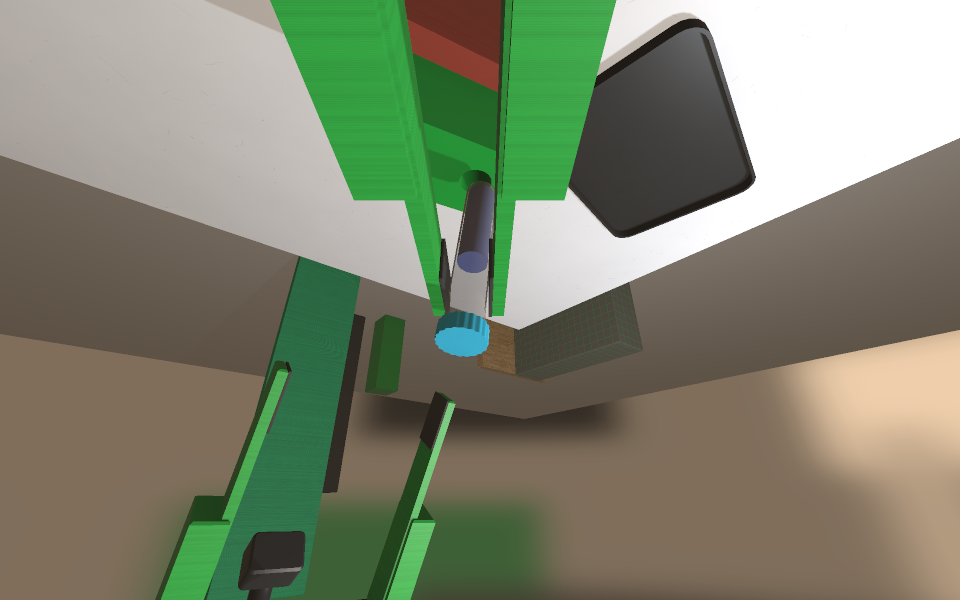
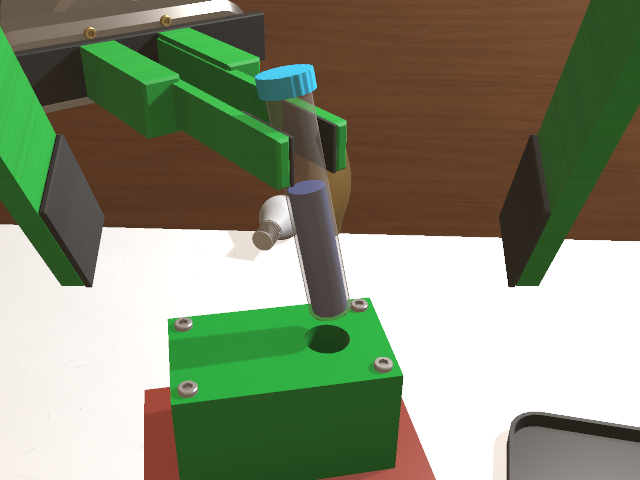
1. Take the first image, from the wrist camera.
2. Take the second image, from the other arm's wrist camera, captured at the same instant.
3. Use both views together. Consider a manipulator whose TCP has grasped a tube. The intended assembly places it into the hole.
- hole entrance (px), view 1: [475, 182]
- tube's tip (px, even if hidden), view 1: [481, 193]
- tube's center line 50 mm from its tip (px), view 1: [471, 268]
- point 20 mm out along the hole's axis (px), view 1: [475, 213]
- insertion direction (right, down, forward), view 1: [0.00, -0.88, 0.48]
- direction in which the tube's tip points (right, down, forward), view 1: [0.08, -0.76, 0.65]
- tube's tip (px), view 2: [330, 311]
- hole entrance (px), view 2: [327, 338]
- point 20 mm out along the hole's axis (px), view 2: [328, 292]
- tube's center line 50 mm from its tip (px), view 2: [304, 178]
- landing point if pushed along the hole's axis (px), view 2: [330, 332]
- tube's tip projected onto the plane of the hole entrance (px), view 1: [481, 178]
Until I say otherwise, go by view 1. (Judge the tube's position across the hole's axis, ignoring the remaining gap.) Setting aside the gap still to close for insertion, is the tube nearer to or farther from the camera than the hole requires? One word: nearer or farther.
nearer
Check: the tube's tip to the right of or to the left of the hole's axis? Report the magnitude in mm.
right, 3.1 mm
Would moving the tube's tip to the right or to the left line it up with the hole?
left
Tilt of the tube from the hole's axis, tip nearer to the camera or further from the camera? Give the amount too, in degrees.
further, 11.8 deg
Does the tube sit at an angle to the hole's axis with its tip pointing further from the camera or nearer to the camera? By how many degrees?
further, 11.8 deg
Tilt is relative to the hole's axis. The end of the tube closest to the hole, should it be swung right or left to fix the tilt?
It should be swung left.
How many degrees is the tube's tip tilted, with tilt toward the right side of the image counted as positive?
4.7°
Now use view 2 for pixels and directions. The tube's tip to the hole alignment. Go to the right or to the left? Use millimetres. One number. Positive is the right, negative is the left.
-1.1
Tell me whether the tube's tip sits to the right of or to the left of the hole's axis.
right
